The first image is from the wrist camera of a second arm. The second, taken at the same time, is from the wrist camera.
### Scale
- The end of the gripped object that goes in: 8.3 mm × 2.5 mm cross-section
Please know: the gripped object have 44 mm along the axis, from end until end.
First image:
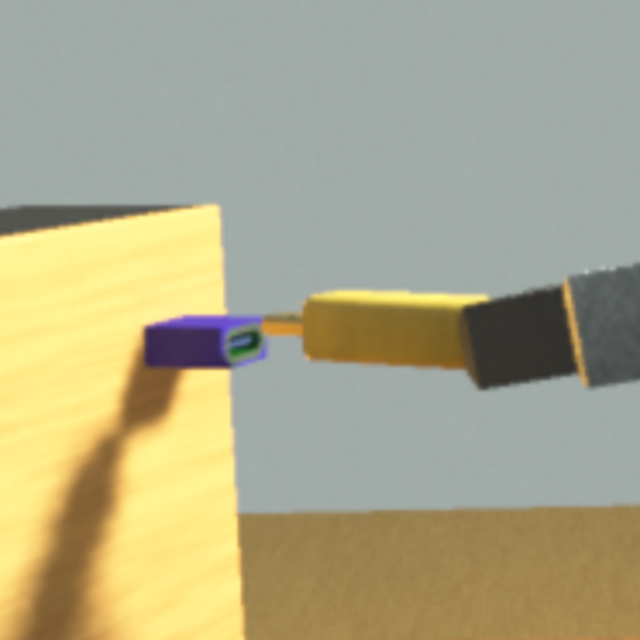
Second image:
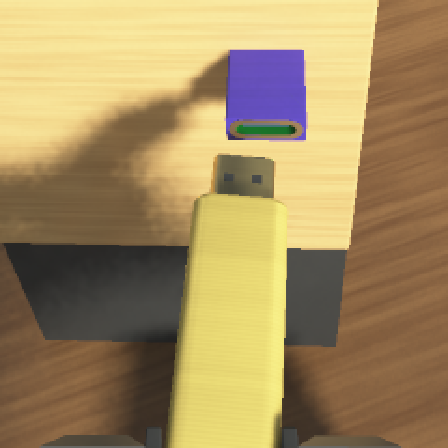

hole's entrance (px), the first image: (244, 342)
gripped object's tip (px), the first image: (276, 322)
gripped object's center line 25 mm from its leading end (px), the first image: (451, 331)
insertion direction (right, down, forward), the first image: [-0.92, -0.04, 0.38]
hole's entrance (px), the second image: (266, 129)
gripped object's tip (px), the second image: (244, 159)
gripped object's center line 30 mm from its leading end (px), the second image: (225, 417)
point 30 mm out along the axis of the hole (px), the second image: (265, 361)
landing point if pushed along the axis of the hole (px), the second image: (245, 116)
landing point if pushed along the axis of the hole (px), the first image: (232, 321)

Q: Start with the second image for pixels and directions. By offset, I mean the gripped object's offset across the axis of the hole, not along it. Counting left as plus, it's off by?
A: 2.9 mm

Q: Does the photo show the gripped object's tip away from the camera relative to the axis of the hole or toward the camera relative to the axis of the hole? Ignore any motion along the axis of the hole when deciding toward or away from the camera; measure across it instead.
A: toward

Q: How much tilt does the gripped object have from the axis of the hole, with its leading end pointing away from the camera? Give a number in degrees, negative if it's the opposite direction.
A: -1

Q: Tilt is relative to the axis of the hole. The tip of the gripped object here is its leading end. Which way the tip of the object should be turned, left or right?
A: It should be turned to the left.

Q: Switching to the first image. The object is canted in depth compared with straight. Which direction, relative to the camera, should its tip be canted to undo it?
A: Toward the camera

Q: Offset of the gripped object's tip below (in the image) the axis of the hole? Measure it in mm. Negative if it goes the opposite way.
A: -2.8

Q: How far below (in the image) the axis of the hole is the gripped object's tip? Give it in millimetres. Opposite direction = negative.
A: -2.8
